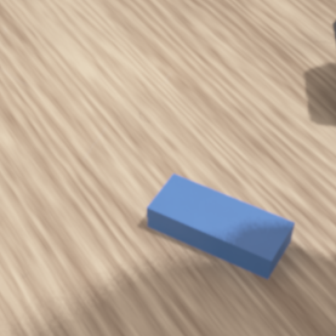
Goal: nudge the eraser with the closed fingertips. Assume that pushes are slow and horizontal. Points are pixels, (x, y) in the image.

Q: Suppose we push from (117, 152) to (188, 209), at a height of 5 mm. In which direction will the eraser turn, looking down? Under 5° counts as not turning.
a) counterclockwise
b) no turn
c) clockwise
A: b
